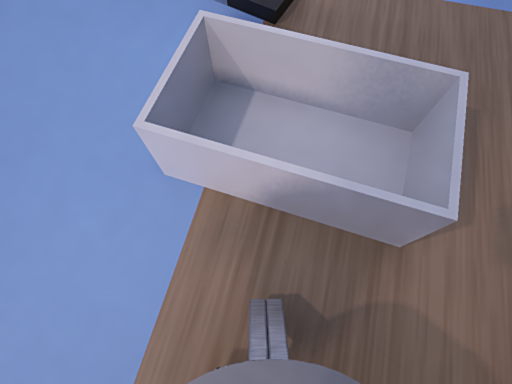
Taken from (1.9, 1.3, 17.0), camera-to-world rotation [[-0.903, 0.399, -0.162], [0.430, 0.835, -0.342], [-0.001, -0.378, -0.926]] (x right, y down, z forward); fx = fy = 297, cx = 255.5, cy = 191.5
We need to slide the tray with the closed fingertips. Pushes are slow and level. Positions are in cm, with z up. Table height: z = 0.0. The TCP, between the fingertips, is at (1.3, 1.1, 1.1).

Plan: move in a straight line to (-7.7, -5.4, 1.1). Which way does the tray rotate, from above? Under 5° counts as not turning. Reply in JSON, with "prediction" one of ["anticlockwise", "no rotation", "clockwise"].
{"prediction": "anticlockwise"}

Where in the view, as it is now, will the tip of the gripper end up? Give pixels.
(349, 137)

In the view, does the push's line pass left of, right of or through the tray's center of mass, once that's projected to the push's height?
Right of it

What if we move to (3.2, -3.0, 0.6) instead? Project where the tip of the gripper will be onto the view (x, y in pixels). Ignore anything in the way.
(203, 248)
